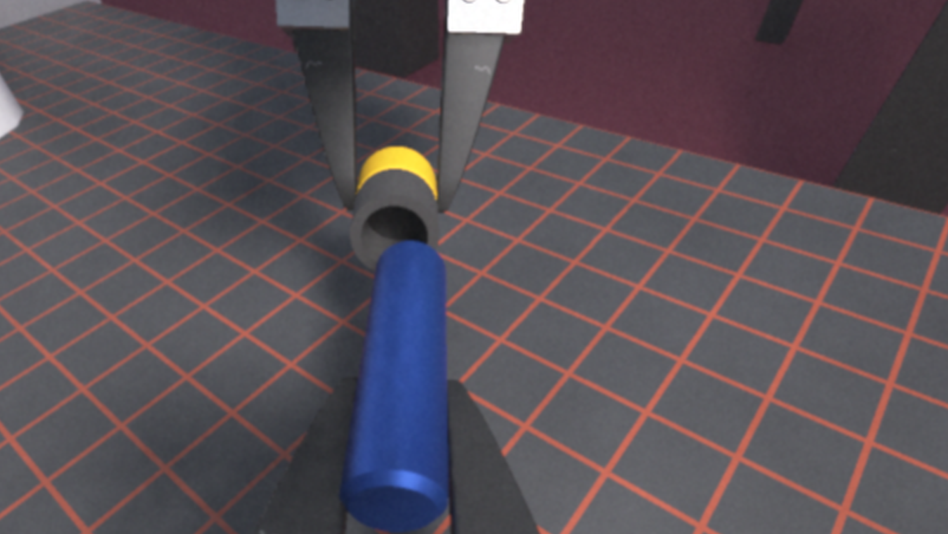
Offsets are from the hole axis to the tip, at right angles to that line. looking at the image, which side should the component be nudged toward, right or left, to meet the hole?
left
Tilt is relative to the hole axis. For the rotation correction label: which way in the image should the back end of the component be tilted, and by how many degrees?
Right, 2°
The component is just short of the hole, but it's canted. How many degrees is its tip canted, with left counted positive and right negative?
-2°
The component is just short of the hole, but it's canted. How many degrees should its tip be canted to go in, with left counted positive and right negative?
+2°
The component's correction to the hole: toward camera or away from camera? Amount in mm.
Toward camera, 1.5 mm.
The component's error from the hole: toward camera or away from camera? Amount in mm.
Away from camera, 1.5 mm.
